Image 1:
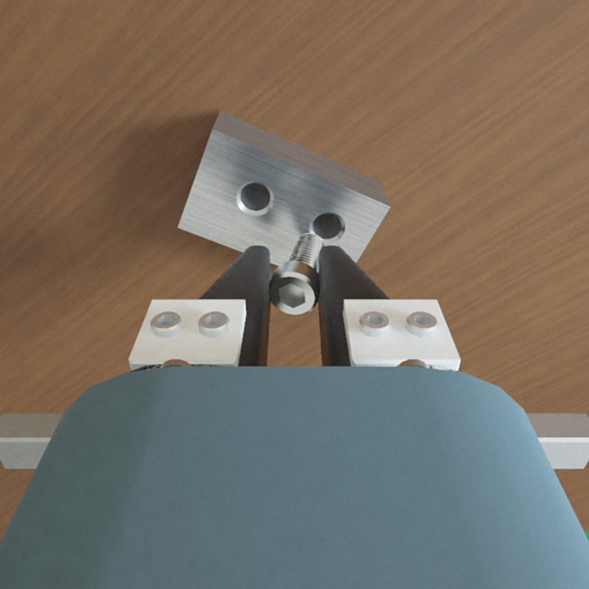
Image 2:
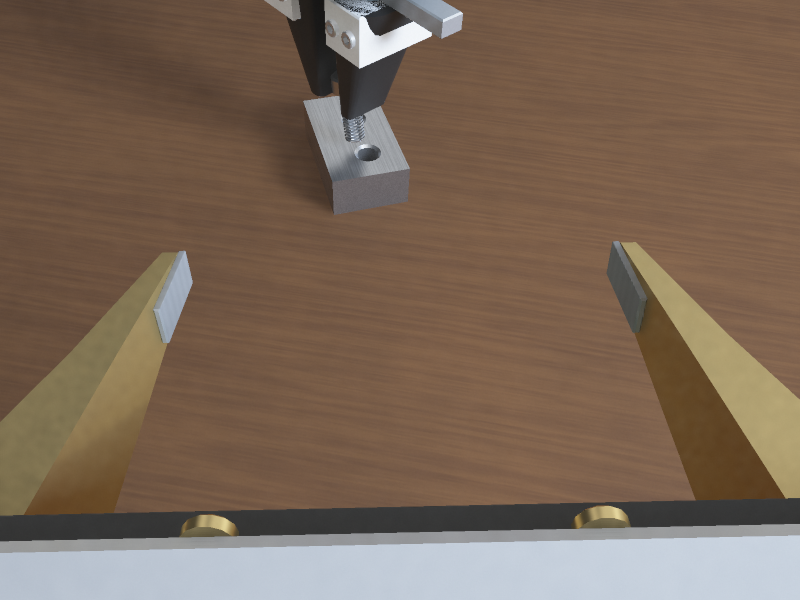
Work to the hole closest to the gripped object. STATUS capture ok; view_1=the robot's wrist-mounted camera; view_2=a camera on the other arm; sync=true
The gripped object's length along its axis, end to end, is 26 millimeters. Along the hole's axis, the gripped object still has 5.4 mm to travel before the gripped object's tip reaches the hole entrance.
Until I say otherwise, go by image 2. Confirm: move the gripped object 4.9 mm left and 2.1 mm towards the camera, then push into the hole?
Not yet. That move goes the wrong way. Tilt the gripped object's tail end 6° right and 10° towards the camera, pivoting on its leading end. Move the gripped object 4.9 mm right and 2.1 mm towards the camera. Then push it straight in.
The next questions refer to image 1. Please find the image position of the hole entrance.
(327, 228)
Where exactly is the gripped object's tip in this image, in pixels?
(310, 245)
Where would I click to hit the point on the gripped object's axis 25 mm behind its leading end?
(292, 293)
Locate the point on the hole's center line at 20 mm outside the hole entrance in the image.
(331, 265)
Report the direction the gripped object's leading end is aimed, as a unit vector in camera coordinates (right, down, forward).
[0.20, -0.55, 0.81]
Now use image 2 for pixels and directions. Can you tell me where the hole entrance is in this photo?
(367, 152)
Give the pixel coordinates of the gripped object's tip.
(355, 137)
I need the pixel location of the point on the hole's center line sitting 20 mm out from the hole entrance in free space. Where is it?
(368, 110)
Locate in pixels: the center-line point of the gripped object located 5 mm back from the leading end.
(353, 126)
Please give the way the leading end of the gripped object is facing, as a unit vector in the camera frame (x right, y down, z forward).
[0.07, 0.75, 0.66]
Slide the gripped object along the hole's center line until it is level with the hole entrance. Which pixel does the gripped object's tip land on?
(355, 149)
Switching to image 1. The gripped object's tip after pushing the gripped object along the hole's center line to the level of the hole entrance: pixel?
(310, 235)
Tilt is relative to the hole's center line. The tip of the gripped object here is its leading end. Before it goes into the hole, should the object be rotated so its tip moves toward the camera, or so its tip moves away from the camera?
It should be rotated so its tip moves toward the camera.
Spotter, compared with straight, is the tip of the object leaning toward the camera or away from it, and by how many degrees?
Away from the camera, 3°
